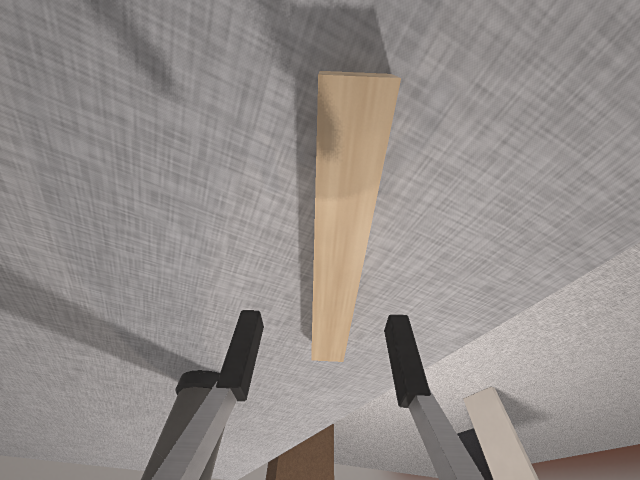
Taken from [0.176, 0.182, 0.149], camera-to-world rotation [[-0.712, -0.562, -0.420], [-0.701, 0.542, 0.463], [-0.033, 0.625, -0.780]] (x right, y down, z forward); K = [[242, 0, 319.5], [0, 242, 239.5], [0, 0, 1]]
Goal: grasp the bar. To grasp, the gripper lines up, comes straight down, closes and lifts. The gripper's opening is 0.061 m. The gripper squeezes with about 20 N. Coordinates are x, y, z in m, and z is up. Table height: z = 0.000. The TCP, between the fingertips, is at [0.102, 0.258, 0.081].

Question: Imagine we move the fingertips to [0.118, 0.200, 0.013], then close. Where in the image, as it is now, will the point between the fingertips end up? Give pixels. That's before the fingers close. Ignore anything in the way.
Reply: [377, 165]

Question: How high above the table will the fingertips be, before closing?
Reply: 0.013 m

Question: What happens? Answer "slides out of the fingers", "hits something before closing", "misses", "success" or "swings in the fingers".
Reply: hits something before closing
